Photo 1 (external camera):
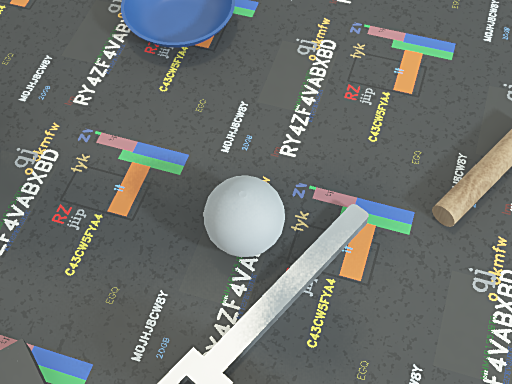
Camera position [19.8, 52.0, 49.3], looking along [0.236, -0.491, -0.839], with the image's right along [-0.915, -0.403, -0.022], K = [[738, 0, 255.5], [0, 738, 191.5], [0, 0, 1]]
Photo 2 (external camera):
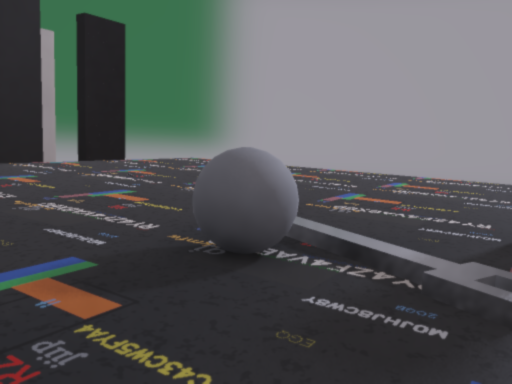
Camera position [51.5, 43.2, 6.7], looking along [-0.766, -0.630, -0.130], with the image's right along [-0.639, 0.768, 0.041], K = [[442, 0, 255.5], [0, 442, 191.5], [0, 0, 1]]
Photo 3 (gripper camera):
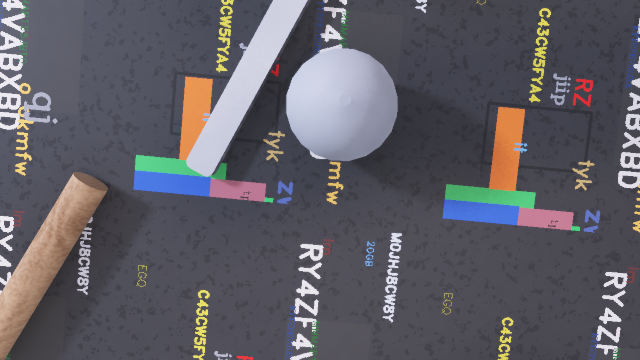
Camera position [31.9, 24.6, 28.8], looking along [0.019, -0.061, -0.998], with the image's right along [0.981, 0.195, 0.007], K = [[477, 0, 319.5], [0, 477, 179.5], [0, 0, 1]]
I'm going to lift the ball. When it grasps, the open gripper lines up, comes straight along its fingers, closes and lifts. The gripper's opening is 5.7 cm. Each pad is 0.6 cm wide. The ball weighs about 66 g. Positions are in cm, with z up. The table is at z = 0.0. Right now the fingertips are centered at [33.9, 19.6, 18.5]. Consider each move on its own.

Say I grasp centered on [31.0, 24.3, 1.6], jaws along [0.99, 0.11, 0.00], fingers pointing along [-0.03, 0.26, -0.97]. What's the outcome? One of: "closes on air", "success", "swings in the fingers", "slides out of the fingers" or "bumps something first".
bumps something first

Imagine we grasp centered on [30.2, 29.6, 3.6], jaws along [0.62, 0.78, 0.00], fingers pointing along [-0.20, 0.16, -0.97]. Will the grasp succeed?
No.
